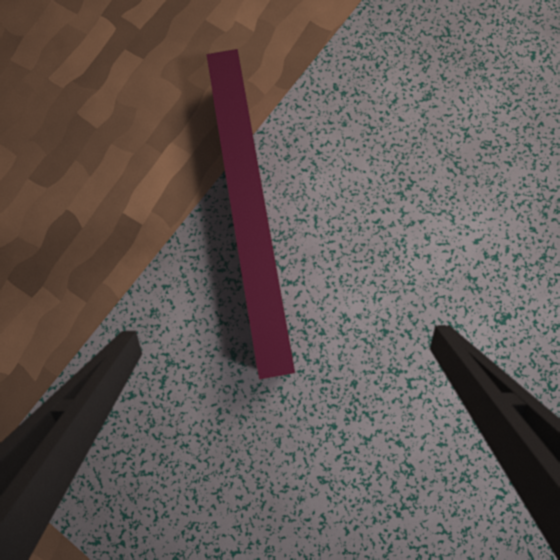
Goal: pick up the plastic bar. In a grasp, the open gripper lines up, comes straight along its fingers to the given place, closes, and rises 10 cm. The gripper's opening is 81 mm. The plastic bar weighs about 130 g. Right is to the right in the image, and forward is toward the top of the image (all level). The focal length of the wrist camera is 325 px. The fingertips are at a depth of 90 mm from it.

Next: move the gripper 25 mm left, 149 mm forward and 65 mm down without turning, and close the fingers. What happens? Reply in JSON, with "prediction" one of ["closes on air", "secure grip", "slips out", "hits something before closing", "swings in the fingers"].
{"prediction": "closes on air"}

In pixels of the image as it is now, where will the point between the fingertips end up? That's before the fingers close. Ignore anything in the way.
(238, 55)

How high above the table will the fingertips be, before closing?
65 mm

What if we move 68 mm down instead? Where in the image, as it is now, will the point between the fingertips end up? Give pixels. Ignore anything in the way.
(284, 333)

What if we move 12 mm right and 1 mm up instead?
(329, 340)
